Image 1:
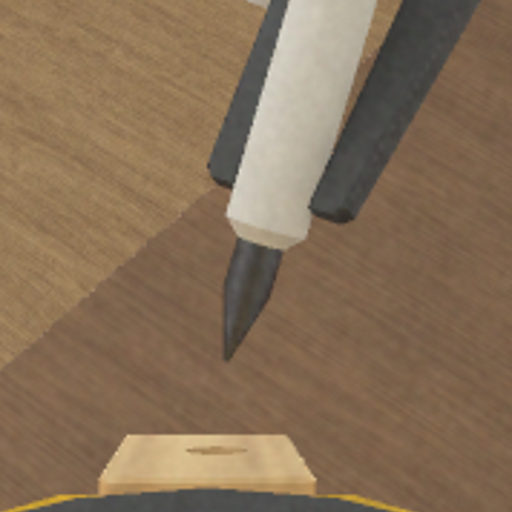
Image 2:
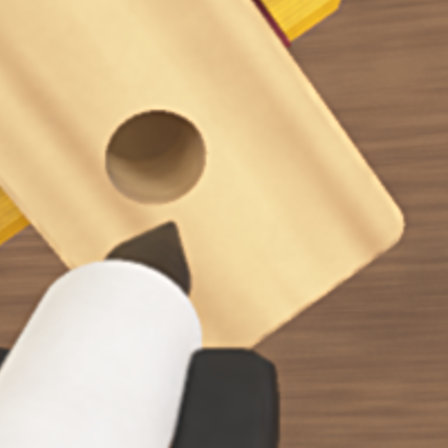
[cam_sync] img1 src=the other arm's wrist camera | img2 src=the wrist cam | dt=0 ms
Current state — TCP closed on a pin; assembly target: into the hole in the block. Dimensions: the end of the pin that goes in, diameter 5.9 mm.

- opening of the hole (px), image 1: (216, 450)
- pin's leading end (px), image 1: (225, 360)
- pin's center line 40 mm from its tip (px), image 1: (320, 44)
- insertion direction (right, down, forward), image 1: [0.00, 1.00, 0.05]
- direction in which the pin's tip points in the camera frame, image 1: [-0.28, 0.94, 0.20]
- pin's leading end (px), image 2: (171, 226)
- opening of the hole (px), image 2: (156, 157)
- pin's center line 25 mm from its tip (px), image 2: (88, 401)
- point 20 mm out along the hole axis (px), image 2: (197, 256)
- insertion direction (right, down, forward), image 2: [-0.32, -0.31, 0.90]
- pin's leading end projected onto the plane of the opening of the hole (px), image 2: (150, 174)
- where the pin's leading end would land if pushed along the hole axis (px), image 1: (225, 449)
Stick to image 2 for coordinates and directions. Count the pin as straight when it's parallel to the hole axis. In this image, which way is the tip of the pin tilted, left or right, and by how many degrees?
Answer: Right, 18 degrees
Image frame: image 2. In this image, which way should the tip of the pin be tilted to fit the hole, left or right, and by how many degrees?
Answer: Left, 18 degrees
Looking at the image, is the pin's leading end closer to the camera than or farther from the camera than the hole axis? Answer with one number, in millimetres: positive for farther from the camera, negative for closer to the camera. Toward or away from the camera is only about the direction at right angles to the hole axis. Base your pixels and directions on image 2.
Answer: 1.0
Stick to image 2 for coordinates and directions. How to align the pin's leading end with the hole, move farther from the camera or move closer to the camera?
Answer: closer
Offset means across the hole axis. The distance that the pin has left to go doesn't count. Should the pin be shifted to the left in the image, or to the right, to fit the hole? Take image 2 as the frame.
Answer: It should be shifted to the right.
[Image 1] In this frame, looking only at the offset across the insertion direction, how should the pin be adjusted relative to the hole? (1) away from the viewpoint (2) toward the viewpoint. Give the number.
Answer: 2
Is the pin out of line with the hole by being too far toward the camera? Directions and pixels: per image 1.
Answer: No
